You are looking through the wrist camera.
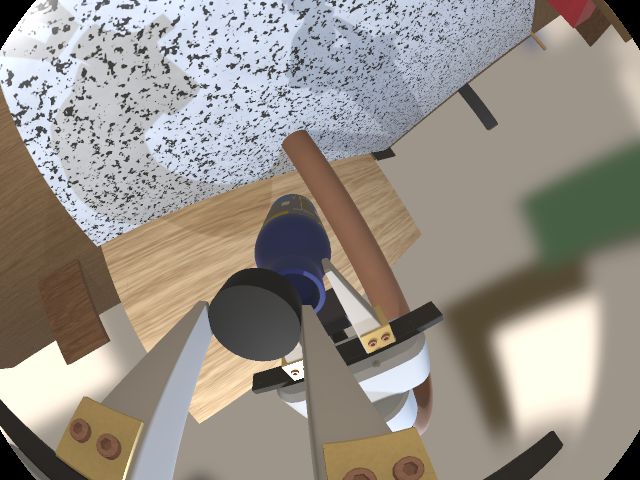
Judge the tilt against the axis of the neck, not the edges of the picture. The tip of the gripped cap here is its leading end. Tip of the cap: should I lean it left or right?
Left.
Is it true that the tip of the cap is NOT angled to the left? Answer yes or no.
yes
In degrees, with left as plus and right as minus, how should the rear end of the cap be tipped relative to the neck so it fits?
-5.4°
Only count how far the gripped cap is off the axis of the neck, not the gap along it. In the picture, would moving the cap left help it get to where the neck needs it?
No
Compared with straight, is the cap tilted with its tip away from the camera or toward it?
It's tilted with its tip away from the camera.
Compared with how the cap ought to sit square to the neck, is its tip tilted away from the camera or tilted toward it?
Away from the camera
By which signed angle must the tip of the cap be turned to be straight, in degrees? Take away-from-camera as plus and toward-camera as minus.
-2.7°
